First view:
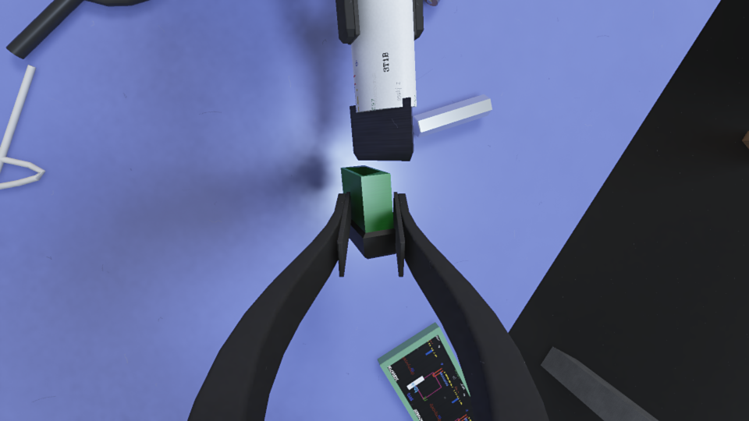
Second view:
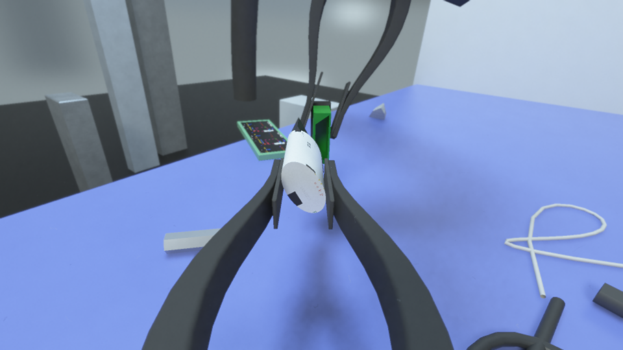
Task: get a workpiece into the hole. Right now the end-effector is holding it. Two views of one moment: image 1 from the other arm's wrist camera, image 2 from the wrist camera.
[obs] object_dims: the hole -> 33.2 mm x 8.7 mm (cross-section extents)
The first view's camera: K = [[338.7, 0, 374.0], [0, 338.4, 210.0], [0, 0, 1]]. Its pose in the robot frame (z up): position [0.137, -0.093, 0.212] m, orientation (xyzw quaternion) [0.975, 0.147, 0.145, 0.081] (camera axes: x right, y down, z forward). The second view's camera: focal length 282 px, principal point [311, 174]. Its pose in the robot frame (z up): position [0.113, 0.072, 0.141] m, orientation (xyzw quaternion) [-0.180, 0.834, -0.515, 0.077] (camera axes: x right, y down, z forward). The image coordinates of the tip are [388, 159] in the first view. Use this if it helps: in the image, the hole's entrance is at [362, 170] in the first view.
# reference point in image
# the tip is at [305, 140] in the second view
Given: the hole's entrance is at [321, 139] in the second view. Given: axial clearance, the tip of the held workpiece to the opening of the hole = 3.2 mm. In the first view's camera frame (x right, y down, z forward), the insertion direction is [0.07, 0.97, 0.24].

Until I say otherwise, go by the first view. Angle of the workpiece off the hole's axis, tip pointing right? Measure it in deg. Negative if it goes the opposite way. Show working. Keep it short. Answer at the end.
Tip at [388, 159]
50 mm back along its center line: [380, 27]
If it were straight, that would be at [380, 26]
The difference has a component of 0.1 px right
At about 2.65 px/mm, that's 0.1 / 2.65 = 0.0 mm
Its tail end leans asin(0.0 / 50) = 0° that way
=> 0
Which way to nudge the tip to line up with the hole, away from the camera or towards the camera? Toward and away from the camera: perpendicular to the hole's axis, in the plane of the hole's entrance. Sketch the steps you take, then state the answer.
The first view: tip at [388, 159], hole at [362, 170]
The second view: tip at [305, 140], hole at [321, 139]
Let g be the gap along the axis, d the offset away from the first view's camera, and s the offset to the right in the first view
s ≈ 10.7 mm
In the first view it looks 3.4 mm out along the axis: 0.99 g + 0.12 d = 3.4
In the second view it looks -1.2 mm out along the axis: 0.33 g + 0.84 d - 0.42 s = -1.2
Solving: g = 3.1 mm, d = 2.7 mm
=> Towards
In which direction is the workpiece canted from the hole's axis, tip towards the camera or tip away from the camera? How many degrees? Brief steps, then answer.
Tip at [388, 159]
50 mm back along its center line: [380, 27]
If it were straight, that would be at [380, 26]
The difference has a component of 0.3 px away from the camera
At about 0.76 px/mm, that's 0.3 / 0.76 = 0.4 mm
Its tail end leans asin(0.4 / 50) = 0° that way
=> 0°
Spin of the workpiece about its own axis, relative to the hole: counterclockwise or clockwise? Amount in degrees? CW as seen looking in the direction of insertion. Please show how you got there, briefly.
Across its tip, its midline runs from [364, 159] to [414, 160]
Matched to the hole, that would run from [377, 157] to [400, 162]
So it's rolled about 29° counterclockwise
=> 29° counterclockwise
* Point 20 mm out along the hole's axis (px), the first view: [358, 119]
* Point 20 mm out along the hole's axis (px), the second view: [323, 150]
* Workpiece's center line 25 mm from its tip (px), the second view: [304, 155]
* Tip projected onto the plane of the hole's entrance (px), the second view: [305, 138]
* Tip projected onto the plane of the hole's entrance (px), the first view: [388, 167]
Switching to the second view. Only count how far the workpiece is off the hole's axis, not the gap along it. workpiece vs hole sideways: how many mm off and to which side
10.9 mm, left
